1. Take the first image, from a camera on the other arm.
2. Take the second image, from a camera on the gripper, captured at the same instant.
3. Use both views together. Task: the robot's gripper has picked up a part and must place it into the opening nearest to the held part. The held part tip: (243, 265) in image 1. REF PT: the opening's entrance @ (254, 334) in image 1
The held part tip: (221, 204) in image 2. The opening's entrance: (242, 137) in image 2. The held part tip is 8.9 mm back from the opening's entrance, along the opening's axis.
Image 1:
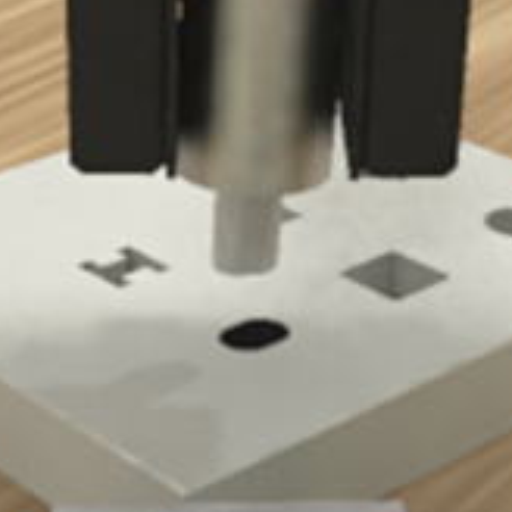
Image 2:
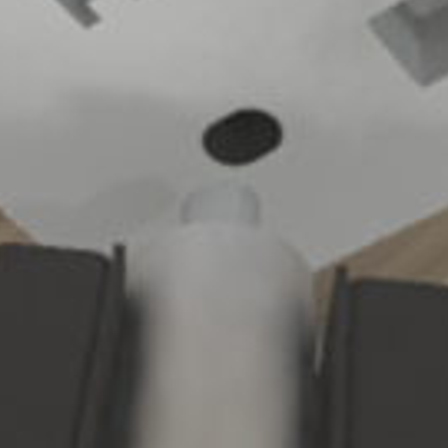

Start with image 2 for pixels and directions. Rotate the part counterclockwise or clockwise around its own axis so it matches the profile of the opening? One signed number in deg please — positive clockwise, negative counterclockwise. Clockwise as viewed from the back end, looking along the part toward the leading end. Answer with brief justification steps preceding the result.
Across its leading end, its midline runs from (183, 210) to (259, 198)
Matched to the opening, that would run from (190, 221) to (252, 186)
So it's rolled about 25° clockwise
=> -25
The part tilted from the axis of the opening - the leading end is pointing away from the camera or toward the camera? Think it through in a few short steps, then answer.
Leading end at (221, 204)
20 mm back along its center line: (215, 364)
If it were straight, that would be at (201, 369)
The difference has a component of 5.8 px toward the camera
At about 7.94 px/mm, that's 5.8 / 7.94 = 0.7 mm
Its back end leans asin(0.7 / 20) = 2° that way, so its leading end points away from the camera
=> away
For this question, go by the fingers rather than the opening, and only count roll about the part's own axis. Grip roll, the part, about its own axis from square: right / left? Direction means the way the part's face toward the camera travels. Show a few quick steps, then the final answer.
Across its leading end, its midline runs from (183, 210) to (259, 198)
Square in the fingers, that would run from (182, 201) to (260, 207)
So it's rolled about 17° left
=> left
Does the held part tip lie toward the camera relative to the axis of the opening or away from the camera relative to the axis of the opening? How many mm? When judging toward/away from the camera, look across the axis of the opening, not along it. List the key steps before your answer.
Image 2: leading end at (221, 204), opening at (242, 137)
Image 1: leading end at (243, 265), opening at (254, 334)
Let g be the gap along the axis, d the offset away from image 2's camera, and s the offset to the right in image 2
s ≈ -1.3 mm
In image 2 it looks 6.4 mm out along the axis: 0.65 g + 0.76 d + 0.01 s = 6.4
In image 1 it looks 7.4 mm out along the axis: 0.88 g - 0.47 d + 0.01 s = 7.4
Solving: g = 8.9 mm, d = 0.8 mm
=> away, 0.8 mm
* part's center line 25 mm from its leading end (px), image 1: (260, 43)
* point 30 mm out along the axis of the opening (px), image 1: (259, 79)
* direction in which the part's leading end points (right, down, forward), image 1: [-0.04, 0.89, 0.45]
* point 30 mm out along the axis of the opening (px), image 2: (216, 374)
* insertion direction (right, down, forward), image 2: [0.06, -0.65, 0.76]
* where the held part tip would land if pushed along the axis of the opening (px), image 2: (228, 142)
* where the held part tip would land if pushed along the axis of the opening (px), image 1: (242, 337)
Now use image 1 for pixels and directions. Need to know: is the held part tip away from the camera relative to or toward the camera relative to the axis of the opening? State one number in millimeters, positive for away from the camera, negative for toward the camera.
-0.8
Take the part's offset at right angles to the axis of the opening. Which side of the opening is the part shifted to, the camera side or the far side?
The camera side, 0.8 mm.
